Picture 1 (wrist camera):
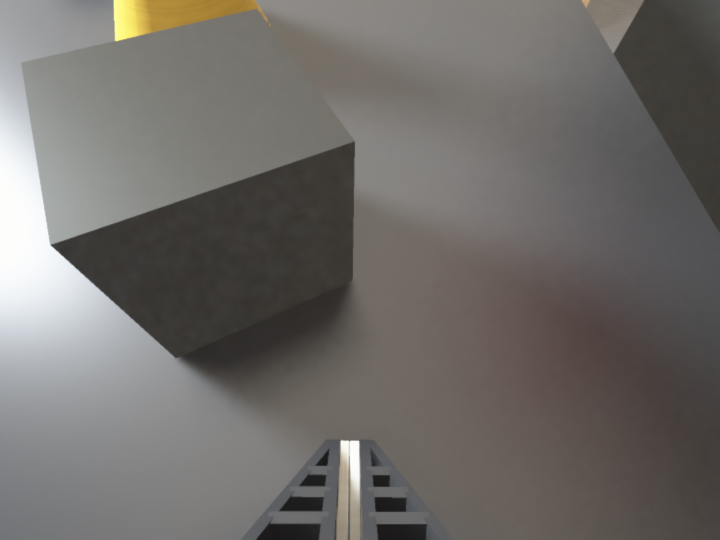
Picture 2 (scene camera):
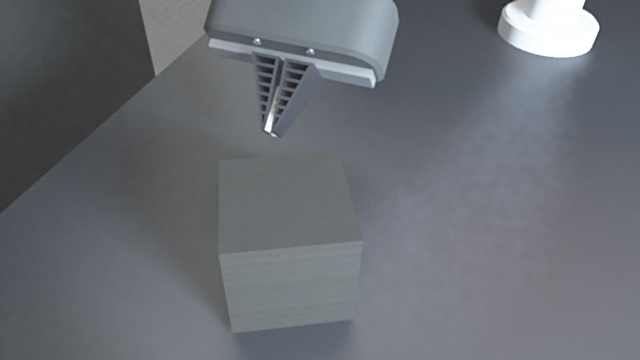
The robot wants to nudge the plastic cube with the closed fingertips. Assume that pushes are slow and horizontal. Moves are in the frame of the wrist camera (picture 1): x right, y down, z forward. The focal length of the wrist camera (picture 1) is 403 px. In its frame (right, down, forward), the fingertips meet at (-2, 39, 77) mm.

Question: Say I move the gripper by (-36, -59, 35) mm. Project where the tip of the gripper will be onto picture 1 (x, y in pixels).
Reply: (223, 198)

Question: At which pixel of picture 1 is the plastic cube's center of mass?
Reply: (214, 190)

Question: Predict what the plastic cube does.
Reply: It slides along with almost no turn.

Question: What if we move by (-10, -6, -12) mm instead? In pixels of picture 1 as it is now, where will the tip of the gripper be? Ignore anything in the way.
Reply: (285, 471)

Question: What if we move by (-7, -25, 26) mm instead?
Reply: (325, 324)

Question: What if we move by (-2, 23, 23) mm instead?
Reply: (344, 518)

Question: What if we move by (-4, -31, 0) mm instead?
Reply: (327, 311)
